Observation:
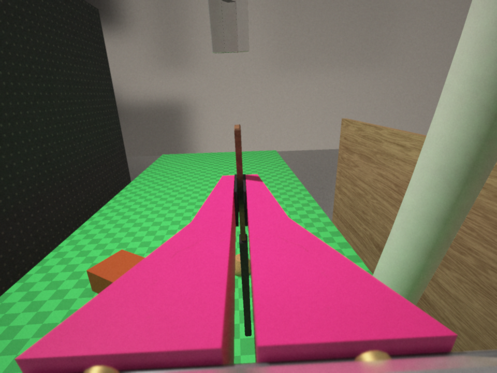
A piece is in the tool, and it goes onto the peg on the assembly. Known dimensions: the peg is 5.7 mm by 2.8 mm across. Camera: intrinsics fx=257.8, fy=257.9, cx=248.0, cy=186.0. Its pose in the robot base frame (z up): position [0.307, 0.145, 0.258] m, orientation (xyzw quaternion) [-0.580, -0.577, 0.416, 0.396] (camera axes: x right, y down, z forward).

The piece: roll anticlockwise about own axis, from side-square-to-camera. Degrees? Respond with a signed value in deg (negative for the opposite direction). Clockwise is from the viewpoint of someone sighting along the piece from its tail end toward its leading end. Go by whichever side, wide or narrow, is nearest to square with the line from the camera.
-21

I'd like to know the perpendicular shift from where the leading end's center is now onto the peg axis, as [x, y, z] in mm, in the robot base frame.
[3.7, 0.9, -0.9]

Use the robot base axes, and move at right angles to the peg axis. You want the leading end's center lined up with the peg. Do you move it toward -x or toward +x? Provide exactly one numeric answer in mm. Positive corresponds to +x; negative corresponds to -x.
4

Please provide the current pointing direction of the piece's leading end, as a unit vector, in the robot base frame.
[-0.15, 0.01, -0.99]

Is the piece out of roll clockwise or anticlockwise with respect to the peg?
Clockwise

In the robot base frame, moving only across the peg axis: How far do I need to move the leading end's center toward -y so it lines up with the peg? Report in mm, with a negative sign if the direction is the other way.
-1

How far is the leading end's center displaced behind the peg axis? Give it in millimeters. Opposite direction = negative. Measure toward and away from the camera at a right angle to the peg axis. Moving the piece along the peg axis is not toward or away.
4

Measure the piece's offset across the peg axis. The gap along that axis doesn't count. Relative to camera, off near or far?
Far

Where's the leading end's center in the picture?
(231, 52)

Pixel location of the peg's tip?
(237, 126)

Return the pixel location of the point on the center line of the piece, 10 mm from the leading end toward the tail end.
(229, 20)

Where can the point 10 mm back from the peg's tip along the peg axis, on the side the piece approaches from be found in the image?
(236, 102)

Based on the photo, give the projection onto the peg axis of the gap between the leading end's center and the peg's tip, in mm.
27 mm

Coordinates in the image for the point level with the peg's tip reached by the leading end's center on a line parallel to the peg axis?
(235, 123)

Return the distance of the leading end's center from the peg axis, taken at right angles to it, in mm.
4 mm
